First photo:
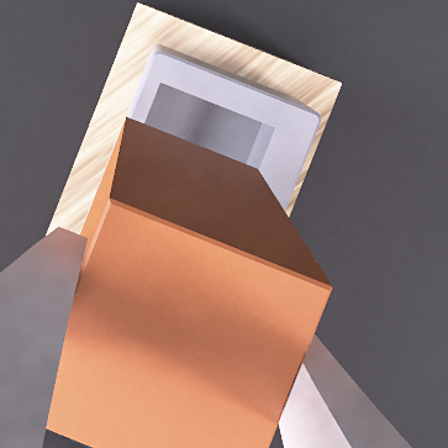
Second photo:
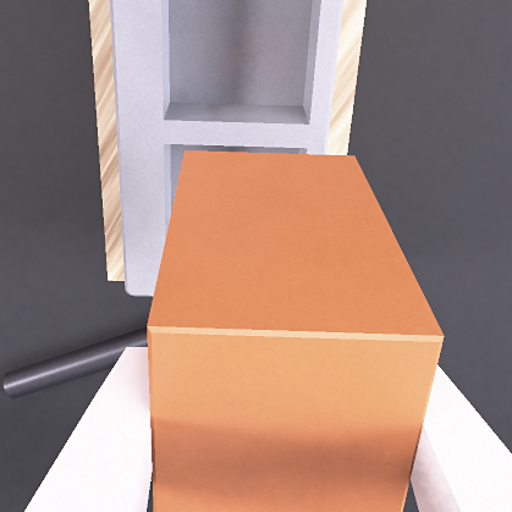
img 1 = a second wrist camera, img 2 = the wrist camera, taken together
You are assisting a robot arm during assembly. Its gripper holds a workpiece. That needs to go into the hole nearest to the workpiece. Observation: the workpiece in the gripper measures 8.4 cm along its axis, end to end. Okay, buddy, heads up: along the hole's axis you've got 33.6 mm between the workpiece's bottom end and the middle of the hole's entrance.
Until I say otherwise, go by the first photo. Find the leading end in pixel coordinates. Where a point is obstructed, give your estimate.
[166, 207]
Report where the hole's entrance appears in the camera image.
[195, 162]
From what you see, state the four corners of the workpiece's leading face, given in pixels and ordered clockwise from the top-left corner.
[127, 119], [254, 169], [204, 296], [77, 245]
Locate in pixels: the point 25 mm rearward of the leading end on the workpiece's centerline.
[168, 236]
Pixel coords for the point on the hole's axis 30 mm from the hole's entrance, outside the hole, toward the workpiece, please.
[201, 185]
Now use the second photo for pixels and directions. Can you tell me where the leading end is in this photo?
[264, 230]
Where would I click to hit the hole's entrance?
[232, 213]
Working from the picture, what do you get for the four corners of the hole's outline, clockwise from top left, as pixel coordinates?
[163, 143], [307, 148], [295, 275], [166, 271]
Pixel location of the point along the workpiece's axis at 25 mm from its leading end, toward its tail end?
[268, 273]
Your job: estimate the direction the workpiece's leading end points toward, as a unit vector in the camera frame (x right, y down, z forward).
[0.02, -0.51, 0.86]
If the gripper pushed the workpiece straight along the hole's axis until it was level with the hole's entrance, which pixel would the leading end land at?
[260, 186]
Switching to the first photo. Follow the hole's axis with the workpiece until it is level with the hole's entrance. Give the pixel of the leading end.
[163, 178]
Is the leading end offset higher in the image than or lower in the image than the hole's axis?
lower
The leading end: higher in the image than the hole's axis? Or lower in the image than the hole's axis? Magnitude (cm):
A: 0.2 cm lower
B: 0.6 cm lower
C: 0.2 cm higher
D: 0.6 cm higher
B
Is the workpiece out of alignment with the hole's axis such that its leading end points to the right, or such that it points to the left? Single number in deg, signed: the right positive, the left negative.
0
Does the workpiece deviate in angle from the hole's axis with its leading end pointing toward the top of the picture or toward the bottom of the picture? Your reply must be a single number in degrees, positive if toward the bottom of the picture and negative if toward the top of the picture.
0
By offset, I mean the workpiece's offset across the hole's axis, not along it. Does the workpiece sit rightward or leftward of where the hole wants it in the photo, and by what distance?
Leftward, 11 mm
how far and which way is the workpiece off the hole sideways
11 mm left
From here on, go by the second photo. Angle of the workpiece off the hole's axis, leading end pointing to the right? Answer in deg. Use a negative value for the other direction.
0
